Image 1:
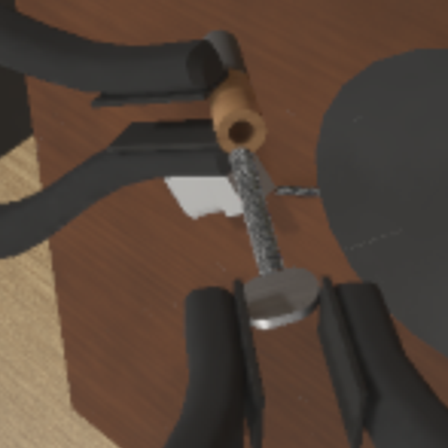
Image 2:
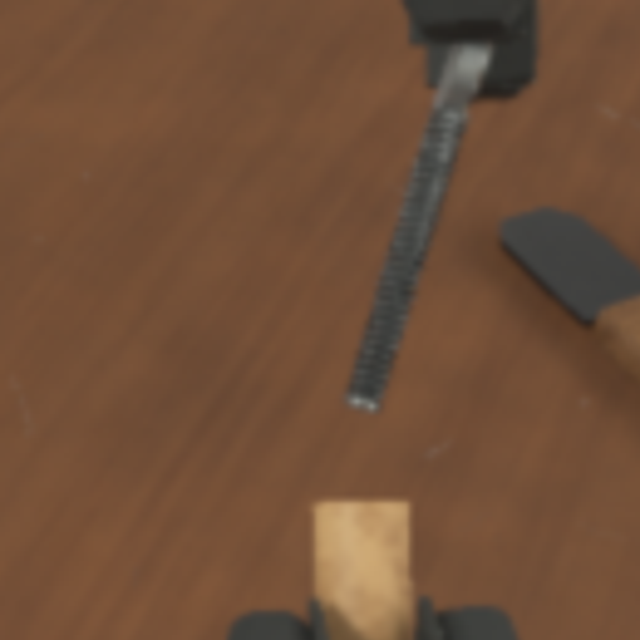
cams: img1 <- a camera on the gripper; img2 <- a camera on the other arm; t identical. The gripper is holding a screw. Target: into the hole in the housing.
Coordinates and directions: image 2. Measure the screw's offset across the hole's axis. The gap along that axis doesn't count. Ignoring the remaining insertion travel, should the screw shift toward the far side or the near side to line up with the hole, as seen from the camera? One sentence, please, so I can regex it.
It should shift toward the far side.
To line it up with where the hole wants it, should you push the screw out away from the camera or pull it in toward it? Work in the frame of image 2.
Push out
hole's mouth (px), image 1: [241, 132]
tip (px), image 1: [240, 155]
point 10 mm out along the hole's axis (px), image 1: [247, 155]
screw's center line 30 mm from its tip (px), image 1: [276, 285]
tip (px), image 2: [360, 407]
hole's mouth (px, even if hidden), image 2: [360, 503]
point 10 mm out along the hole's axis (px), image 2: [359, 397]
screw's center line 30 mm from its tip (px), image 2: [455, 97]
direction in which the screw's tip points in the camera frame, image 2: [-0.29, 0.96, 0.02]
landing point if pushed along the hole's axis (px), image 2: [362, 502]
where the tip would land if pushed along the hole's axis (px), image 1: [235, 134]
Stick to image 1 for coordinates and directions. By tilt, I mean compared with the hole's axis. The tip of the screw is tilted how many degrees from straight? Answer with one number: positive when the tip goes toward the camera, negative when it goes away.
+18°
